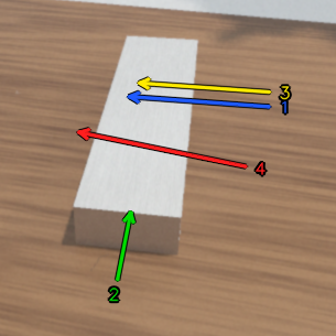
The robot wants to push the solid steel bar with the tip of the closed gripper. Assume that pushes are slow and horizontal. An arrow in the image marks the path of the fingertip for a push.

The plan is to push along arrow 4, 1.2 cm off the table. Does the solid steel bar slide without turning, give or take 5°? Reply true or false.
false
